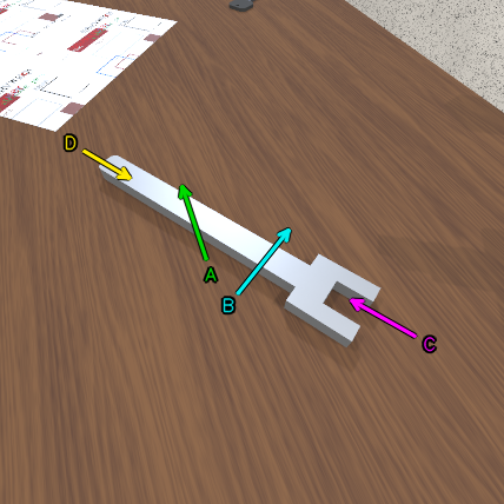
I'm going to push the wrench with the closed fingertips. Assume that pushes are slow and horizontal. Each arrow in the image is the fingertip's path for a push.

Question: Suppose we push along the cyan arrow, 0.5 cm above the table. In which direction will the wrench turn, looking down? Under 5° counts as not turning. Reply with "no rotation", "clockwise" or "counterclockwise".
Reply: counterclockwise
